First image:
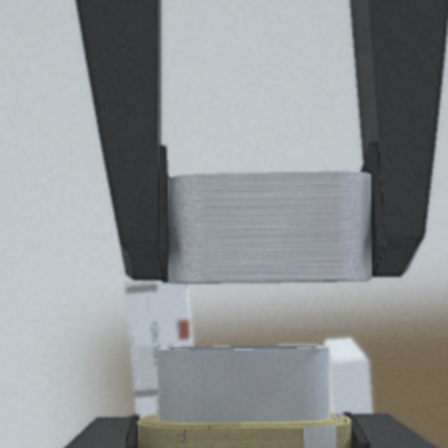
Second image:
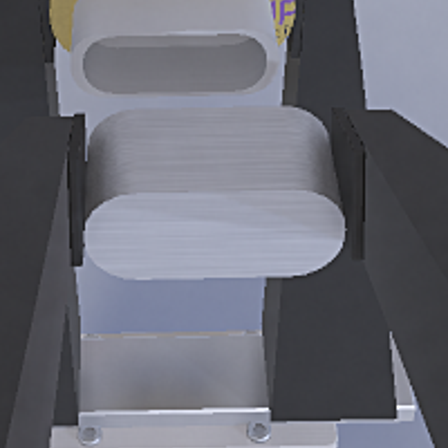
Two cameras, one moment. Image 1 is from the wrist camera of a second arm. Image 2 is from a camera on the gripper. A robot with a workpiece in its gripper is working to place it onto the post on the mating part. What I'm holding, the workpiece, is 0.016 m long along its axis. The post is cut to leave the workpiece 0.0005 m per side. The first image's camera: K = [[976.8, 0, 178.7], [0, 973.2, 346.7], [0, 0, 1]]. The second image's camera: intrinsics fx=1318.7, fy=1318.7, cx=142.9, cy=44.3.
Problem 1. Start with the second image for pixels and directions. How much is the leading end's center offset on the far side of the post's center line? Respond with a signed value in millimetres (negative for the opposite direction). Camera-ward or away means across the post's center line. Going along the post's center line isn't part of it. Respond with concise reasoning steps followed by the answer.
The second image: leading end at [207, 149], post at [174, 64]
The first image: leading end at [269, 282], post at [242, 347]
Let g be the gap along the axis, d the offset away from the second image's camera, and s the offset to the right in the second image
s ≈ 3.7 mm
In the second image it looks 11.3 mm out along the axis: 0.59 g + 0.81 d - 0.01 s = 11.3
In the first image it looks 10.1 mm out along the axis: 1.0 g - 0.06 d + 0.01 s = 10.1
Solving: g = 10.4 mm, d = 6.4 mm
Answer: 6.4
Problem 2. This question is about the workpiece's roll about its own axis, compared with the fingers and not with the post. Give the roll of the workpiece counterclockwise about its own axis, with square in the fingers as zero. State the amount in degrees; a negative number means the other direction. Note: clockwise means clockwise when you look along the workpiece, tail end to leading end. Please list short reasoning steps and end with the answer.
Across its leading end, its midline runs from [87, 151] to [327, 146]
Square in the fingers, that would run from [87, 151] to [327, 146]
So it's rolled about 0°
Answer: 0
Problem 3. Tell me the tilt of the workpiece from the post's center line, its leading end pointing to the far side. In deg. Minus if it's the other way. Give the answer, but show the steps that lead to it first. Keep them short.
Leading end at [207, 149]
10 mm back along its center line: [211, 200]
If it were straight, that would be at [211, 200]
The difference has a component of 0.0 px to the near side
At about 5.98 px/mm, that's 0.0 / 5.98 = 0.0 mm
Its tail end leans asin(0.0 / 10) = 0° that way
Answer: 0
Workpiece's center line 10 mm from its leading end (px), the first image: [268, 219]
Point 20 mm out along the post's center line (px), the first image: [241, 225]
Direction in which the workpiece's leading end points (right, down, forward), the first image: [0.01, 1.00, 0.06]
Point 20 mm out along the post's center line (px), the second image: [179, 159]
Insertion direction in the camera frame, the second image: [-0.01, -0.58, 0.82]
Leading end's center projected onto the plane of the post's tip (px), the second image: [204, 100]
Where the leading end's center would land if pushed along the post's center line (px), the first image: [270, 349]
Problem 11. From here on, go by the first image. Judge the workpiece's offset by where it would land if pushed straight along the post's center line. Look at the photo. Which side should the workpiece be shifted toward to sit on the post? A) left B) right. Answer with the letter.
A
